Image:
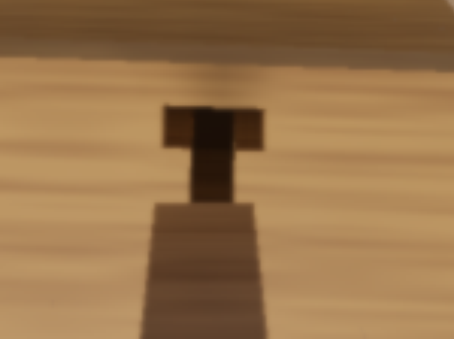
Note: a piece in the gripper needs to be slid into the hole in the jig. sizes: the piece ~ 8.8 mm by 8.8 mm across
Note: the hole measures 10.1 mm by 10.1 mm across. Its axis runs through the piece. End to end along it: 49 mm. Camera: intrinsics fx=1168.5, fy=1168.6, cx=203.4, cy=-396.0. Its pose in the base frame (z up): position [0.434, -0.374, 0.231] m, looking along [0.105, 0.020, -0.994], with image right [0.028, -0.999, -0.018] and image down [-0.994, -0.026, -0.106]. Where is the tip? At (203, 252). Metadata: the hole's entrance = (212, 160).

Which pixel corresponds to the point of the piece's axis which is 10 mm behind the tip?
(203, 305)
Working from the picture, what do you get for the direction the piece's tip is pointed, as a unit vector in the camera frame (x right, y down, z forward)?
[0.00, 0.12, 0.99]
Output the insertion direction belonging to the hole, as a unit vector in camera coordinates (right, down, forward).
[0.02, 0.11, 0.99]
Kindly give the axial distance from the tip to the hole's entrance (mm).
9 mm
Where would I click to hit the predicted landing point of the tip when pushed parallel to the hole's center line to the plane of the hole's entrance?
(205, 210)
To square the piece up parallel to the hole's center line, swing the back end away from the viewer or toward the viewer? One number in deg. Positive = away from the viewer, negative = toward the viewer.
0.8
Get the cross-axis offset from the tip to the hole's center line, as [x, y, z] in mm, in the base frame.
[4.7, -0.6, 0.0]
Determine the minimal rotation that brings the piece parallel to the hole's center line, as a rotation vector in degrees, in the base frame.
[-1, -1, 0]
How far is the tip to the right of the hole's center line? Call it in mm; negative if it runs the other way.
-1
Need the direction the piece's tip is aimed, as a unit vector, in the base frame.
[-0.01, 0.02, -1.00]
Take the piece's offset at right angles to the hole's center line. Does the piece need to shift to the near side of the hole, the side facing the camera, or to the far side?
near
